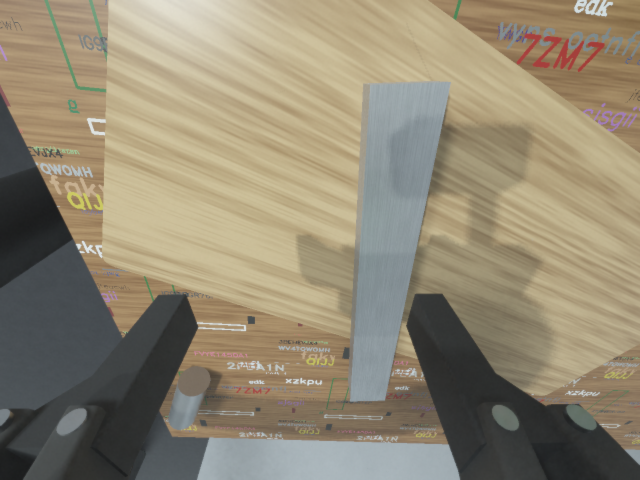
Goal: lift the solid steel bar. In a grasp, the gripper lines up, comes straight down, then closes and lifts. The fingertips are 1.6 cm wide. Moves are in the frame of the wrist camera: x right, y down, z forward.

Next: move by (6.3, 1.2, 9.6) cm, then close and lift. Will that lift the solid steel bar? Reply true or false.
true
